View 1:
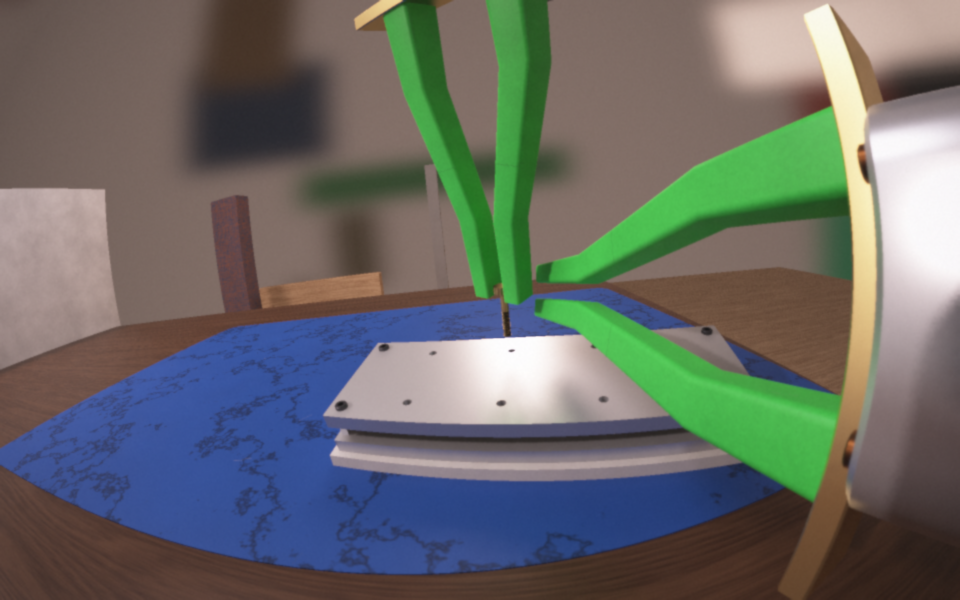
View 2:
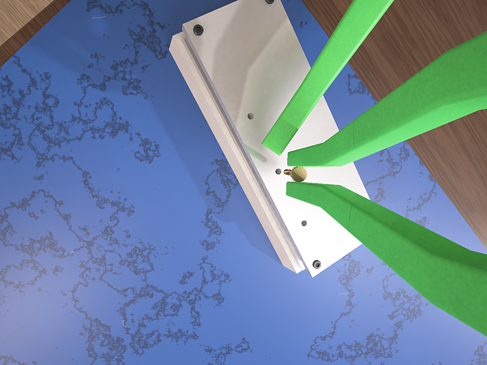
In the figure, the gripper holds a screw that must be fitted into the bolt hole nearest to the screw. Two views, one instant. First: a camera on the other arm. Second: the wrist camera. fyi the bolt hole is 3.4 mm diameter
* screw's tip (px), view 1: (507, 335)
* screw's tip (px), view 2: (286, 171)
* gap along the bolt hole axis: 7 mm
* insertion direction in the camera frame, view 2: [-0.26, -0.06, 0.96]
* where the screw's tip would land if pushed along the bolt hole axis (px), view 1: (509, 352)
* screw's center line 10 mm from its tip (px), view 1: (505, 311)
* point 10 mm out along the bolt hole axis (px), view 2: (285, 172)
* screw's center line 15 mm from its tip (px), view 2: (295, 173)
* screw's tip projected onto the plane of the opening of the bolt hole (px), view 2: (280, 171)
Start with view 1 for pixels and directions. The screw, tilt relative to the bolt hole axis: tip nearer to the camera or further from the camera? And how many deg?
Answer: 5° nearer
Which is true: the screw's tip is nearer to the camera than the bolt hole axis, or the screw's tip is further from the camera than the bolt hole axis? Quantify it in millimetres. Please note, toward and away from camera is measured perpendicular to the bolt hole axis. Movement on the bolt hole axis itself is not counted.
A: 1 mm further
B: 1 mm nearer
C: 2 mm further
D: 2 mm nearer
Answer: B
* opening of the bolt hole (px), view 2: (278, 171)
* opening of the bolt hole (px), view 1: (511, 350)
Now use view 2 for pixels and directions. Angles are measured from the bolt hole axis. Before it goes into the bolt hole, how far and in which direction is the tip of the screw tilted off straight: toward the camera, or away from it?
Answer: 5° away from the camera
